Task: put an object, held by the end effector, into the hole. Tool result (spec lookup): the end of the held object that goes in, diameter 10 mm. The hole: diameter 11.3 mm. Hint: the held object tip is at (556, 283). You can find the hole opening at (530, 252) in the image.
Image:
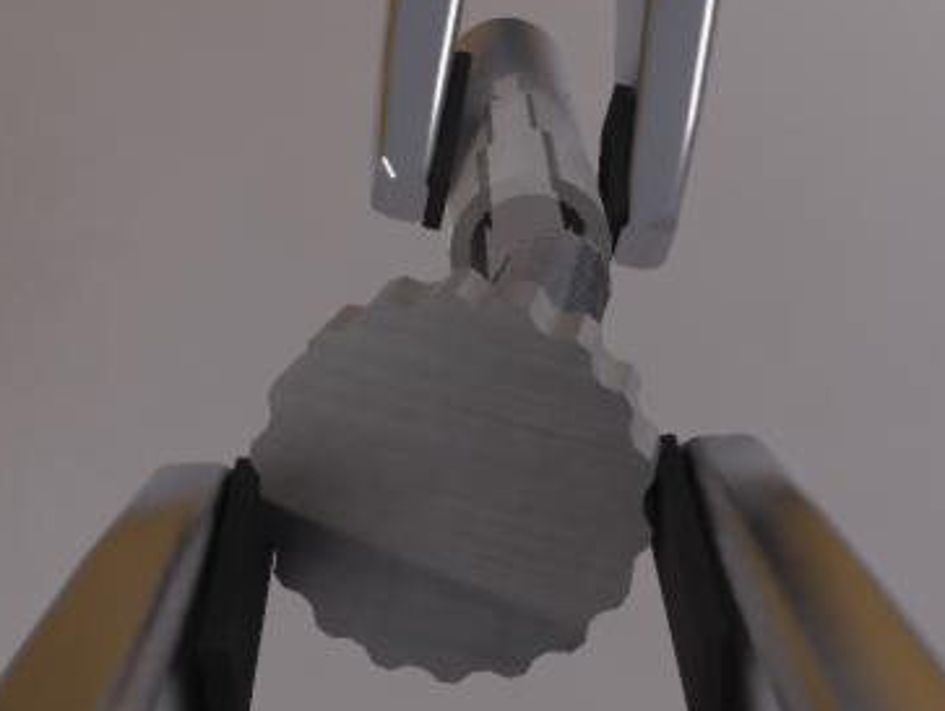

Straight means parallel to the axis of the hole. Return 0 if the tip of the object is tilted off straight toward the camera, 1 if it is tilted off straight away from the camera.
1

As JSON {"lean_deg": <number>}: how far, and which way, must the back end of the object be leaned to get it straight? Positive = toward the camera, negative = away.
{"lean_deg": -10}

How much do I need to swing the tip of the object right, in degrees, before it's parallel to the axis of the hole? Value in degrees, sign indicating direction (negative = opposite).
-9

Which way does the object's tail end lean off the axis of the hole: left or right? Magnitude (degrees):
Left, 9°

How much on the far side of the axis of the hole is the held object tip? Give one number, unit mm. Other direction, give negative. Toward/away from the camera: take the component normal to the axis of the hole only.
0.6

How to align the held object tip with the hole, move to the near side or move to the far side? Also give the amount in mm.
Near side, 0.6 mm

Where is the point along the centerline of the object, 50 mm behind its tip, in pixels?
(466, 458)

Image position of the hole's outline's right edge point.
(591, 242)

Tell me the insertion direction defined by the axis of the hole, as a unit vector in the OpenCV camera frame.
[-0.01, -0.42, 0.91]

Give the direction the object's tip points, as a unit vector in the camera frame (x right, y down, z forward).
[0.17, -0.28, 0.94]

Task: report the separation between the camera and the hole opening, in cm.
16.4 cm

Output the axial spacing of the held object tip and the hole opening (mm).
7.4 mm

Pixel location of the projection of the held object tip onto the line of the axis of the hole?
(534, 281)
